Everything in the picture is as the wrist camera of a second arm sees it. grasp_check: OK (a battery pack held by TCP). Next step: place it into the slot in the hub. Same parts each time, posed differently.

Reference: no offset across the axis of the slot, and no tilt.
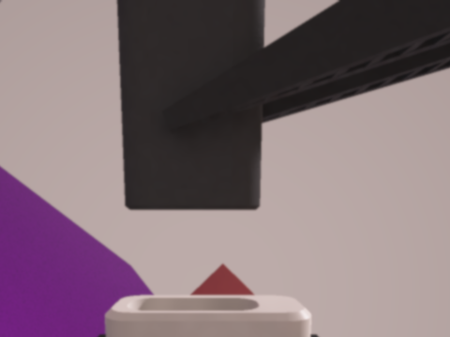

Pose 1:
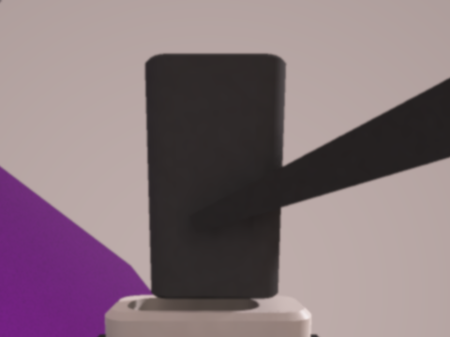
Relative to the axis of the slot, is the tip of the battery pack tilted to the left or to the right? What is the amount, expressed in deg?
0°

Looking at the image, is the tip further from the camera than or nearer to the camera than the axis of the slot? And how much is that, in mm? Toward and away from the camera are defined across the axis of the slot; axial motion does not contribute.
1.9 mm further

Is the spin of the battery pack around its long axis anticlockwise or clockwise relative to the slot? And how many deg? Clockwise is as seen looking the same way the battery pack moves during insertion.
0°

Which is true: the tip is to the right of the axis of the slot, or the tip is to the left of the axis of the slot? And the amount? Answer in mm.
6.0 mm right
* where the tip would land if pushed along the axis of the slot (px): (214, 302)

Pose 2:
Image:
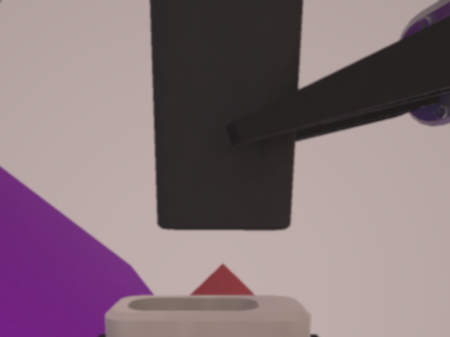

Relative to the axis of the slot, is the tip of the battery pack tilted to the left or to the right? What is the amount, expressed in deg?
0°

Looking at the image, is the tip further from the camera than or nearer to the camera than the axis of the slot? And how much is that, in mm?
0.4 mm further

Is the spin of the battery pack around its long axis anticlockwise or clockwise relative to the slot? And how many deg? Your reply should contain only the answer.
2° clockwise

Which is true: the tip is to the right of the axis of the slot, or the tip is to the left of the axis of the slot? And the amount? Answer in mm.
8.4 mm right
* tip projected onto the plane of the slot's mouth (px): (222, 303)
